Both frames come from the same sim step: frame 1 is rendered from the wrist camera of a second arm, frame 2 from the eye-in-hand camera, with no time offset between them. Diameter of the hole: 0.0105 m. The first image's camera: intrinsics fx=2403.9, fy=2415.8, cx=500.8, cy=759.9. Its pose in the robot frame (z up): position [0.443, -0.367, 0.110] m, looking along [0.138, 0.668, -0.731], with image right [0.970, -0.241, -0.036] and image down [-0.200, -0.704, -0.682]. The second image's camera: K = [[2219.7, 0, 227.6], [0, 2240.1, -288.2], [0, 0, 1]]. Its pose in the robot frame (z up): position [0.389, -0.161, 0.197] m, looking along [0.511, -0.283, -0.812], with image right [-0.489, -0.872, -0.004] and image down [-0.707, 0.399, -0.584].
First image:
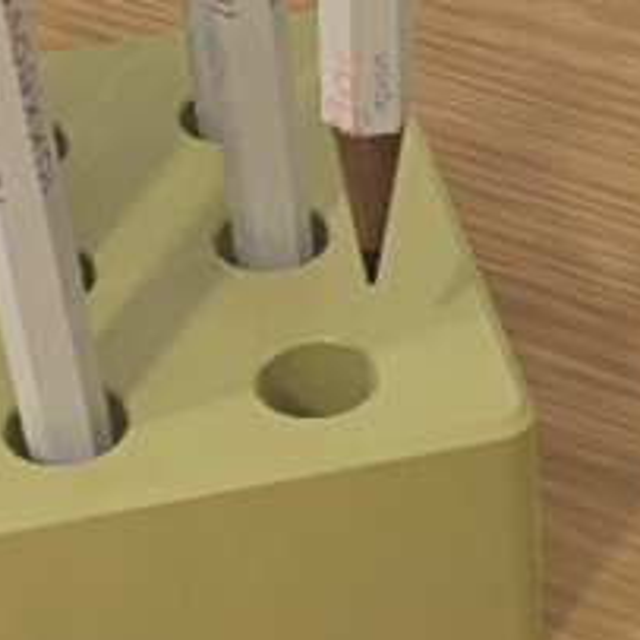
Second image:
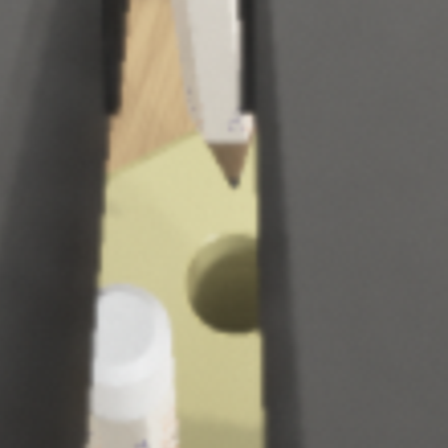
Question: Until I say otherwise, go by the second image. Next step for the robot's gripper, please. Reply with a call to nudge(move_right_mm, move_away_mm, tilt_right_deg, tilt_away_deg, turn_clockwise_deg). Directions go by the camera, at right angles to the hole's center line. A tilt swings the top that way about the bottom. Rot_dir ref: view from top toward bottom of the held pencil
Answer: nudge(0.2, -5.6, 3, -3, 0)
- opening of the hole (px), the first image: (317, 376)
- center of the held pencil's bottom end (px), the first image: (371, 283)
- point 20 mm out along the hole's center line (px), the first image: (293, 175)
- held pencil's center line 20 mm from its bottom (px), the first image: (366, 58)
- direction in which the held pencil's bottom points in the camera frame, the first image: [-0.02, 0.71, 0.70]
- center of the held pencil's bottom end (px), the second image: (234, 186)
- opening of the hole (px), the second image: (237, 282)
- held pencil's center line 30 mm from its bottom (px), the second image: (216, 31)
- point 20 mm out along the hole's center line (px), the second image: (236, 201)
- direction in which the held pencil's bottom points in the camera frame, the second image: [0.06, 0.62, 0.78]
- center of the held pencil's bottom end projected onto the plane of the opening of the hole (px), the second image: (234, 229)
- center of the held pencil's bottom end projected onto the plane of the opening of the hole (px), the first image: (380, 384)
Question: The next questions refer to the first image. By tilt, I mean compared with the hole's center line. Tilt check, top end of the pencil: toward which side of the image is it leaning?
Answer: Right
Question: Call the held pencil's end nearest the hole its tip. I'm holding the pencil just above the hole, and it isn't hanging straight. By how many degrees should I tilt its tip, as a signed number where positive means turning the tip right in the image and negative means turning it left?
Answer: 3°
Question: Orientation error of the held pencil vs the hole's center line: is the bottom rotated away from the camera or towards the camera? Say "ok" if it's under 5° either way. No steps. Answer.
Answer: ok
